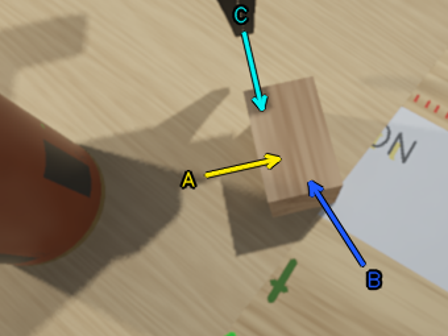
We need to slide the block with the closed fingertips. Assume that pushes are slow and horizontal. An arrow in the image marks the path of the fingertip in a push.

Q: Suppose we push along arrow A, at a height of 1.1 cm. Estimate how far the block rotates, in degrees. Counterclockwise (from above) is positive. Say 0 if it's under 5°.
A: 0
